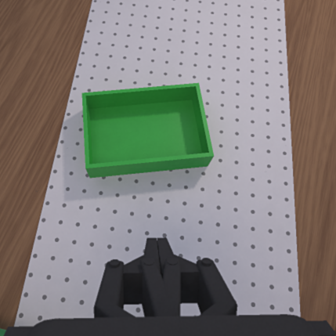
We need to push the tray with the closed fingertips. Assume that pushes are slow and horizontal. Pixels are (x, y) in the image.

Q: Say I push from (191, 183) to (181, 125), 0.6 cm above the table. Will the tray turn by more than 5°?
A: Yes.

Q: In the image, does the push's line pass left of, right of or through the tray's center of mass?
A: Right of it

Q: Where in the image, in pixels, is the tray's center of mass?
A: (145, 131)

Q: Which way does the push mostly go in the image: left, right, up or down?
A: up
